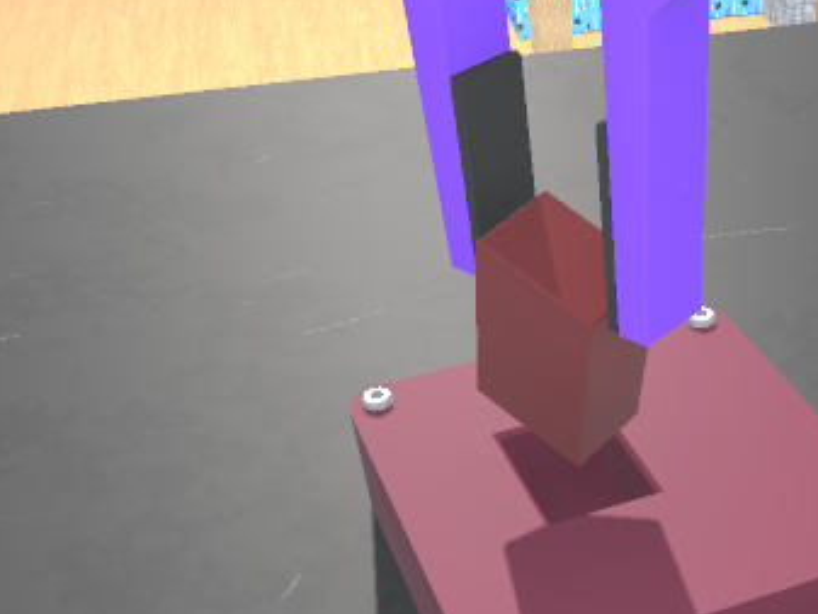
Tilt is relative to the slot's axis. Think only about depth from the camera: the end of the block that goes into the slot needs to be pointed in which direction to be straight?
Toward the camera

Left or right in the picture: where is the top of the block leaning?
Right

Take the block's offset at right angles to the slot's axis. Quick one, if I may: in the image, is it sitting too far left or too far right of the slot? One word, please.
left

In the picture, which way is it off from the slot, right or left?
left

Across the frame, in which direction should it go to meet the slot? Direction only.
right

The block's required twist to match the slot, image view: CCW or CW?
CW

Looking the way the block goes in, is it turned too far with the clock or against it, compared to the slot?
Against it
